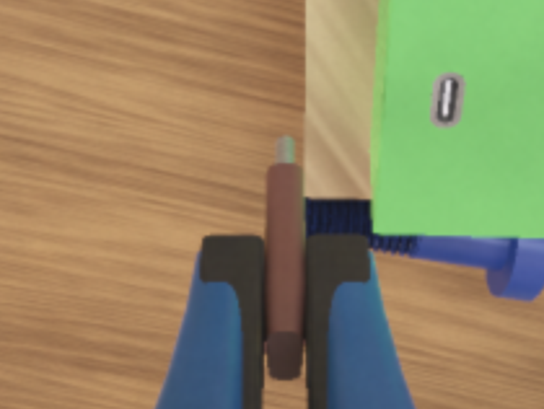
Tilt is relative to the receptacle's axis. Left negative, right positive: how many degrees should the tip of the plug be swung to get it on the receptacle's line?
2°
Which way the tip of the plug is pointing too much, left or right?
It points too much to the left.
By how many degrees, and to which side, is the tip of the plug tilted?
2° to the left
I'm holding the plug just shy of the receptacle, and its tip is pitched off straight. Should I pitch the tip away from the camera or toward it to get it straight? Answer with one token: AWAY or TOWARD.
AWAY
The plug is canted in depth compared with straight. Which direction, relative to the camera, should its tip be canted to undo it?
Away from the camera
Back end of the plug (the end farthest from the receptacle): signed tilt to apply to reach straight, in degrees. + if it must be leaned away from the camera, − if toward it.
-3°
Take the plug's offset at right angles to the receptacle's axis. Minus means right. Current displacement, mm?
24 mm
